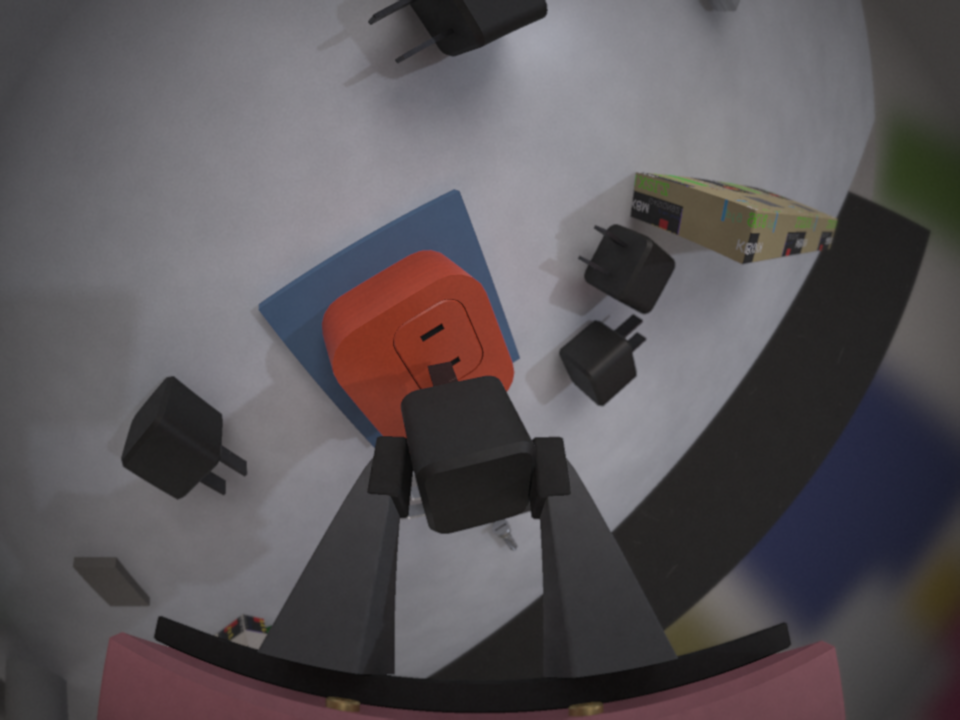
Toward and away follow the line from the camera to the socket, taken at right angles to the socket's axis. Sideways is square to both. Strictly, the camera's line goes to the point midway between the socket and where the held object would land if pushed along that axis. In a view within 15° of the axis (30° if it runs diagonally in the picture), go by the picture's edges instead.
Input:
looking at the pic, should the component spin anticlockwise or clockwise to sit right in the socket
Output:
anticlockwise

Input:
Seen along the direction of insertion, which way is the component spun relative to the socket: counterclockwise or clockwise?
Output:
It's spun clockwise.

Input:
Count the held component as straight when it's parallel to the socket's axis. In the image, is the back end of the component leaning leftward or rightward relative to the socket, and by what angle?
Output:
Leftward, 10°

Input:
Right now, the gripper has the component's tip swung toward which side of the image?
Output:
Right

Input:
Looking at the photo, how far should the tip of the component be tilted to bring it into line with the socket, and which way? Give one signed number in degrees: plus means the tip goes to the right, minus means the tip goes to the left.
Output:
-10°

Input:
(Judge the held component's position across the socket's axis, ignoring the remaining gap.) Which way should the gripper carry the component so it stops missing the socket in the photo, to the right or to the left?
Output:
It should carry it to the right.

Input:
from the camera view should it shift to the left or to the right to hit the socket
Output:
to the right

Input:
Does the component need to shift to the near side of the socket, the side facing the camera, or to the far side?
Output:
near

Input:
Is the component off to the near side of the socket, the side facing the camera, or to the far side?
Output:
far
